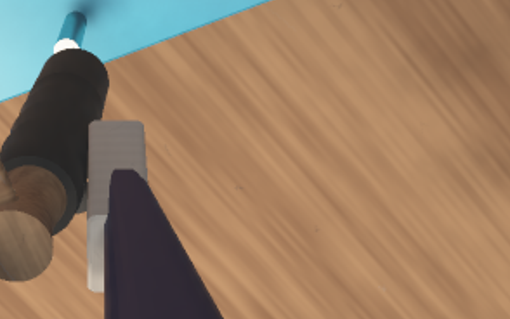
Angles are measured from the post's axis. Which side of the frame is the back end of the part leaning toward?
Left

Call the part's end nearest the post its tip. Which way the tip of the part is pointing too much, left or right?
It points too much to the right.

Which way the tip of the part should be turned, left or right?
It should be turned to the left.

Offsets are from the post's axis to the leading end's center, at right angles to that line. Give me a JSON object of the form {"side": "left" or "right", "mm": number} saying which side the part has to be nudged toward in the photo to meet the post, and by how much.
{"side": "left", "mm": 3.4}
